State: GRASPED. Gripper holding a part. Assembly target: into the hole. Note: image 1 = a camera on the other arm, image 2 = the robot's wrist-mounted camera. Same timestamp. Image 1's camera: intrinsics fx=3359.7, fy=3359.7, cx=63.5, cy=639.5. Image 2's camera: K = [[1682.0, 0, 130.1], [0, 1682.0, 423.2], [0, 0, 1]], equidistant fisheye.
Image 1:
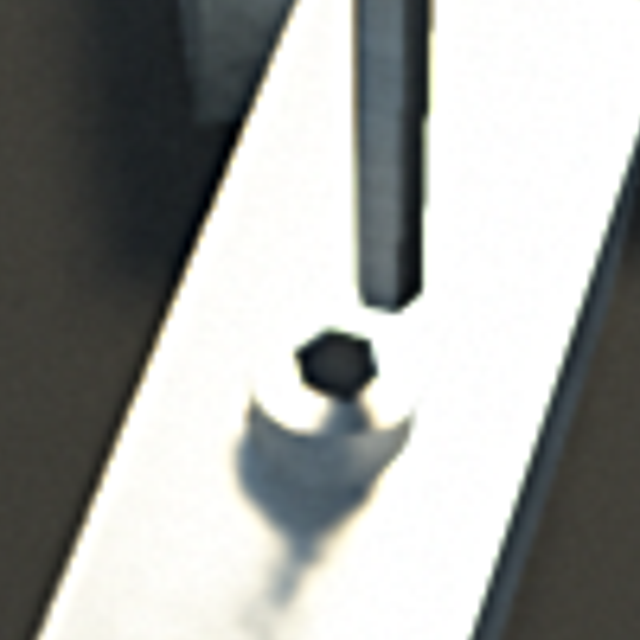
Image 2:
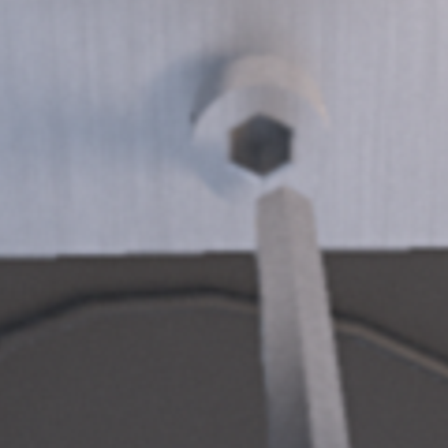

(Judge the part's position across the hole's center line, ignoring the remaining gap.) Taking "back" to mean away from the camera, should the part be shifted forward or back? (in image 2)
forward
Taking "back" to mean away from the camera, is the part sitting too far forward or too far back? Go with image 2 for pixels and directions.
too far back
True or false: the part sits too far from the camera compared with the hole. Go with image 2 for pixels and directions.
True
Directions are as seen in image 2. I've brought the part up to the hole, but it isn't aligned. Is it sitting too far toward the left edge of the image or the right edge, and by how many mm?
The right edge, 1.2 mm
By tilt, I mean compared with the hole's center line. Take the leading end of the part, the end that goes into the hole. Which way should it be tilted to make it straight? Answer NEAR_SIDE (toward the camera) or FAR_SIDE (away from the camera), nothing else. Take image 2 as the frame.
NEAR_SIDE
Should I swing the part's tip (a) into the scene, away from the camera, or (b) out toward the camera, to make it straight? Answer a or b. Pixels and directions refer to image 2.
b
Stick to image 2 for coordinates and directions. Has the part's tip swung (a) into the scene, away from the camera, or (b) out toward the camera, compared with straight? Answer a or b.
a
